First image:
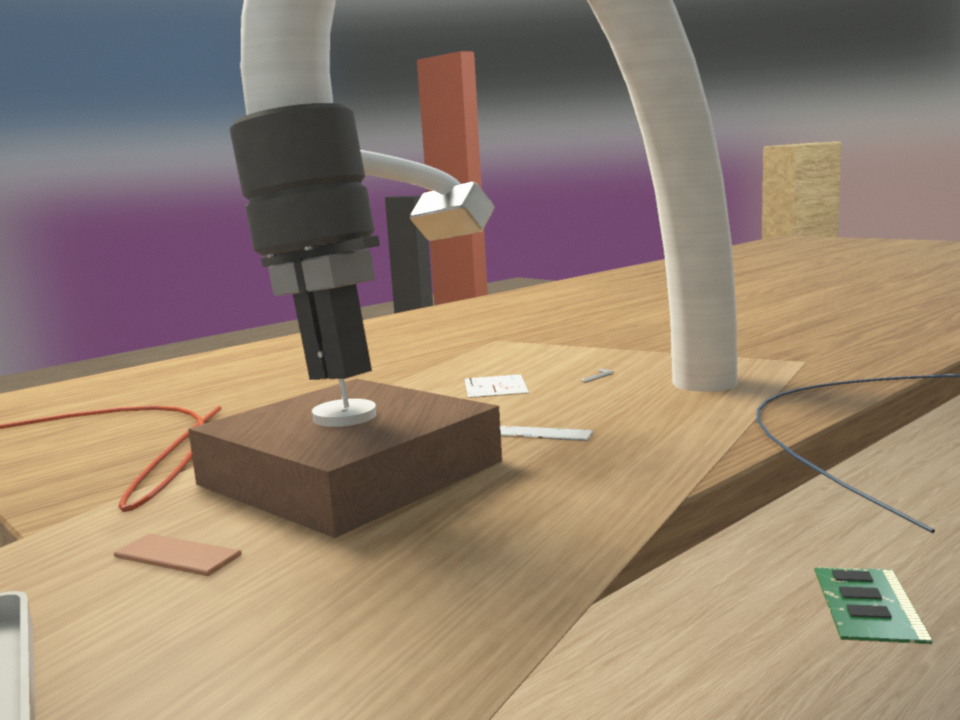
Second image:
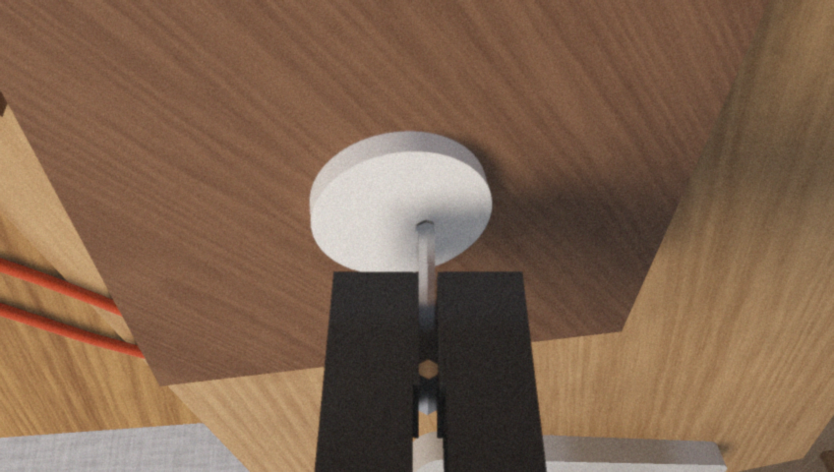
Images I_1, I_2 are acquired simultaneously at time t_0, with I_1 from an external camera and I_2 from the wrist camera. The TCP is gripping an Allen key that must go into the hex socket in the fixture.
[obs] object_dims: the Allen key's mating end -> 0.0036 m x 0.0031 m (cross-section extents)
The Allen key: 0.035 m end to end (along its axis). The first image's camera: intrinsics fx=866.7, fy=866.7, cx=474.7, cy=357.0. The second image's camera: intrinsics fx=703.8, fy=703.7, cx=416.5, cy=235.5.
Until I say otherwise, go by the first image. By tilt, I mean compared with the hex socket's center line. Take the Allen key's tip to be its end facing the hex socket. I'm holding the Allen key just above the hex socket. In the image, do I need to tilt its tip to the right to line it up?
No

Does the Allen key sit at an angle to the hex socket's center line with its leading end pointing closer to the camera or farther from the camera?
Closer

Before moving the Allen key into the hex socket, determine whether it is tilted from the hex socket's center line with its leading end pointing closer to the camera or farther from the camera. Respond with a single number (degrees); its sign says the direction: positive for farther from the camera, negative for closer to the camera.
-6.7

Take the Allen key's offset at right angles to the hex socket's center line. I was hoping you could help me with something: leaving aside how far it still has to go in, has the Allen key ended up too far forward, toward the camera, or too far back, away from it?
back

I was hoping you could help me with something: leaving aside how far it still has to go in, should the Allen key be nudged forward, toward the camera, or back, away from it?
forward

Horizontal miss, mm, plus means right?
1 mm

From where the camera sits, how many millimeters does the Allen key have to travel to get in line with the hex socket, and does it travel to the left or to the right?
1 mm, to the left
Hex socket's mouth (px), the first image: (344, 410)
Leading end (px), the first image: (346, 407)
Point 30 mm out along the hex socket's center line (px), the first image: (339, 359)
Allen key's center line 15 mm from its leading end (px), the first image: (341, 381)
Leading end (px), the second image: (426, 227)
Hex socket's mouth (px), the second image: (425, 227)
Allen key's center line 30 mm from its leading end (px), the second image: (428, 357)
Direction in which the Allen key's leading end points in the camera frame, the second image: [0.00, -0.76, 0.65]
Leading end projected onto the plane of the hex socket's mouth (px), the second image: (425, 222)
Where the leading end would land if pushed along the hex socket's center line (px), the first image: (346, 409)

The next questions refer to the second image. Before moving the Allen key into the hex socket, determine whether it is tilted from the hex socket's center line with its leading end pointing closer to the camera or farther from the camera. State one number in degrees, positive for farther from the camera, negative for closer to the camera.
1.5
